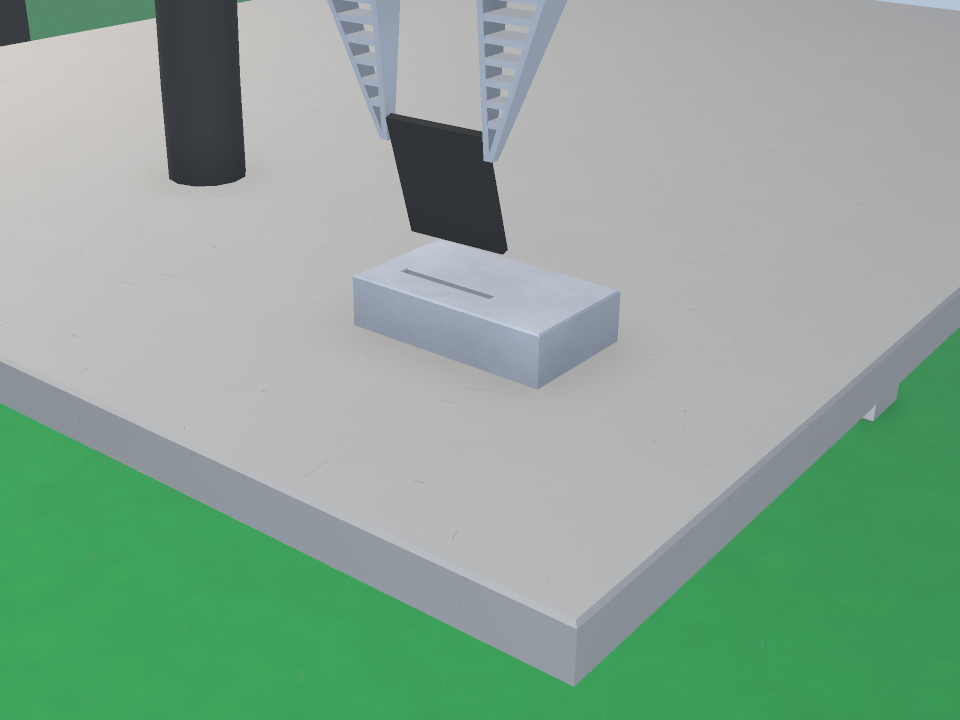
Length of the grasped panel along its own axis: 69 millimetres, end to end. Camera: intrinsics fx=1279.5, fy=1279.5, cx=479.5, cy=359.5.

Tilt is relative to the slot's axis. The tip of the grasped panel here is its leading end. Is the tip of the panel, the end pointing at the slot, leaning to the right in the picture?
Yes
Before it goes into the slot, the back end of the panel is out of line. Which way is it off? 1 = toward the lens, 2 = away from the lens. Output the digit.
1
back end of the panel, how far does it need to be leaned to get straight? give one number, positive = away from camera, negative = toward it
+14°
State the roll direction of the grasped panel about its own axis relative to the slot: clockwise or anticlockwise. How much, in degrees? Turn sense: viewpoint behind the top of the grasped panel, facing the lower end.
3° anticlockwise
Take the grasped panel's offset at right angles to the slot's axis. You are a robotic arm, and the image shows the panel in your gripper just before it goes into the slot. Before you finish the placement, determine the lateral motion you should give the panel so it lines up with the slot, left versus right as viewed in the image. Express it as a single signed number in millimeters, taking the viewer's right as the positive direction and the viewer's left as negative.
-5.8 mm
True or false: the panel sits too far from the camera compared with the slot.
True
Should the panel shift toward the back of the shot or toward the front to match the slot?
Toward the front
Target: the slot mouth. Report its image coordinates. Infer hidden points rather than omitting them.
(447, 283)
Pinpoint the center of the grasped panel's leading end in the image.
(458, 240)
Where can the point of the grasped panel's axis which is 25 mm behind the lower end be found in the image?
(450, 200)
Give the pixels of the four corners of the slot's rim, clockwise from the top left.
(401, 271), (408, 268), (495, 295), (489, 298)
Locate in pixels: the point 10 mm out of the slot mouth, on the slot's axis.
(447, 265)
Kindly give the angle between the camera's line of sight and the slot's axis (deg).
68
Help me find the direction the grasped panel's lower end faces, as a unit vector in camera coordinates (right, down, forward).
[0.15, 0.76, 0.63]
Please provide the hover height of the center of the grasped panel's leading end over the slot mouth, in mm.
21.1
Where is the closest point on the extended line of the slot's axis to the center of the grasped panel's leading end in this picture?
(447, 245)
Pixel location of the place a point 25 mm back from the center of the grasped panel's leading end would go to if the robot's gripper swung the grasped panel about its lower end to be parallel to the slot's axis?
(458, 194)
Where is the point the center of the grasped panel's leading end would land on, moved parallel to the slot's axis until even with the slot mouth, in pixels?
(458, 278)
